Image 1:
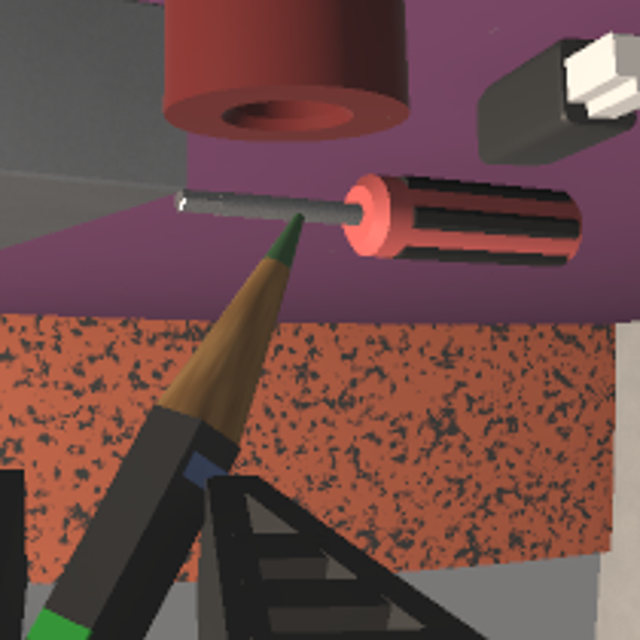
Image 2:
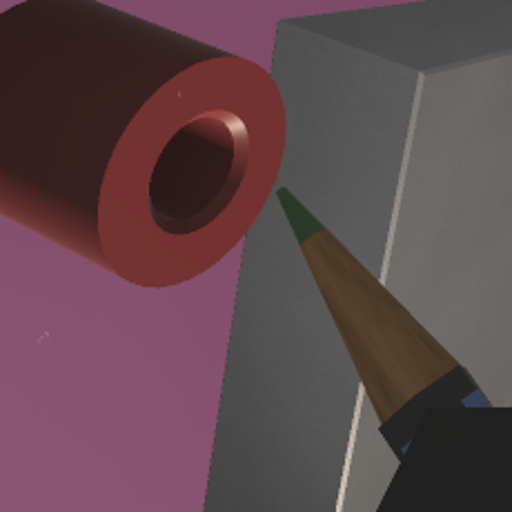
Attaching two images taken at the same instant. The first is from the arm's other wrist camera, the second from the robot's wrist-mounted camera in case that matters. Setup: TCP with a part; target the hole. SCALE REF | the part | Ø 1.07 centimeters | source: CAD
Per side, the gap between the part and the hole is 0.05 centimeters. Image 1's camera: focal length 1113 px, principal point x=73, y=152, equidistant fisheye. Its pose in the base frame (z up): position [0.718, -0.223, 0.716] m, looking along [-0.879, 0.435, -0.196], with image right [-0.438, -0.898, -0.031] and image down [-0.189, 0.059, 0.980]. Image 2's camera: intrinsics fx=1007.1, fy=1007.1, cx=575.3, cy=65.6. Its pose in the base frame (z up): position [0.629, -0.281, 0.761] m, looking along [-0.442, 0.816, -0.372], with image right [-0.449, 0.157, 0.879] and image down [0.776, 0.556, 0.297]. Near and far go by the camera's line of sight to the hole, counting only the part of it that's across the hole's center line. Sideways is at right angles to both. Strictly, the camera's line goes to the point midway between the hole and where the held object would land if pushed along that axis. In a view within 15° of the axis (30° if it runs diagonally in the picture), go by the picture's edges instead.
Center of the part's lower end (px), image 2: x=280, y=190
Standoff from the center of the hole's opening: 10.3 mm
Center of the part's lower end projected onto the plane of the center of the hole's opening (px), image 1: x=299, y=119
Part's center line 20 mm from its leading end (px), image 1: x=219, y=382
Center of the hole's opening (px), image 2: x=201, y=172
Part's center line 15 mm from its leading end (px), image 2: x=361, y=307
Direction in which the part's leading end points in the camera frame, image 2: [-0.61, -0.74, 0.27]
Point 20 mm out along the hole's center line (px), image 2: x=350, y=240
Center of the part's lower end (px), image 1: x=300, y=216
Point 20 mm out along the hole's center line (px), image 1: x=287, y=308
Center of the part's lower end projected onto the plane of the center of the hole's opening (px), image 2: x=205, y=156
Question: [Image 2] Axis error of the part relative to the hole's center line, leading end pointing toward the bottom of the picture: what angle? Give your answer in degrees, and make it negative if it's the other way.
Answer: -28
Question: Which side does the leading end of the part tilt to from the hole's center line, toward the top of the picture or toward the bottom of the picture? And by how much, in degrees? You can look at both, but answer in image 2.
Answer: 28° up
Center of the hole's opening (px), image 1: x=286, y=116
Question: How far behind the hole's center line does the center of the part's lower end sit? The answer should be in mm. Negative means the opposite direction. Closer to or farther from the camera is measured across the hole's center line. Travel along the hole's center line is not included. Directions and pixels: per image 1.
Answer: 1.2
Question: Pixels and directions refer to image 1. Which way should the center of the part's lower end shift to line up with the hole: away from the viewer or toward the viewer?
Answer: Toward
